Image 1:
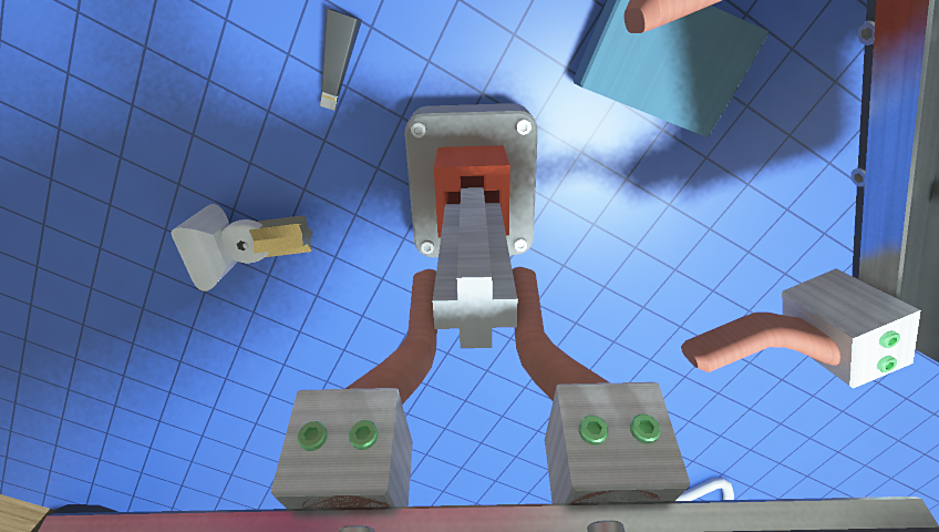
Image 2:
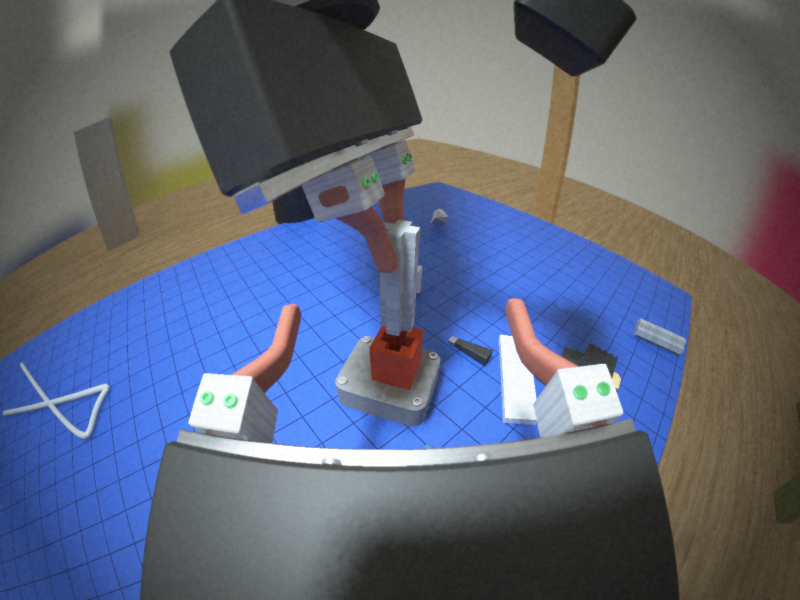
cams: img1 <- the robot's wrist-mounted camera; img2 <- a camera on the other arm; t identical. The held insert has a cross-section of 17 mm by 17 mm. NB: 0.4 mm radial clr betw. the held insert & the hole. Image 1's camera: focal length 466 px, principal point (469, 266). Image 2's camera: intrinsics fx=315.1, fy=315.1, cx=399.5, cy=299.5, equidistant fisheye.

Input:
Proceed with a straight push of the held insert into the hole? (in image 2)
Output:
Yes. It's lined up and straight, so guide it straight in.

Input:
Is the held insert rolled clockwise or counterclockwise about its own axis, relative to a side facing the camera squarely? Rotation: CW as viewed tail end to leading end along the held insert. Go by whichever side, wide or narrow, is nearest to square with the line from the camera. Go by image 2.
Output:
clockwise
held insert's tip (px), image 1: (472, 214)
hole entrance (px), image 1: (472, 202)
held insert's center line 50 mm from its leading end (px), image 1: (474, 296)
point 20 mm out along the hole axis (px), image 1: (473, 225)
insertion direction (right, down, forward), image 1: [-0.01, -0.45, 0.89]
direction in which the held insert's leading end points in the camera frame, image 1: [0.00, -0.45, 0.89]
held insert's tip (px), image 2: (397, 324)
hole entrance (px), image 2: (397, 338)
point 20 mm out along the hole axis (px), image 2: (397, 311)
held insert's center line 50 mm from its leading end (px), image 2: (399, 241)
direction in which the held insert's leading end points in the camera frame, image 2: [-0.02, 0.80, 0.60]
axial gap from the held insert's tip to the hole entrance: 10.5 mm
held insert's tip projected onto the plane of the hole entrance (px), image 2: (397, 338)
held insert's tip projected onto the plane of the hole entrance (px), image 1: (472, 203)
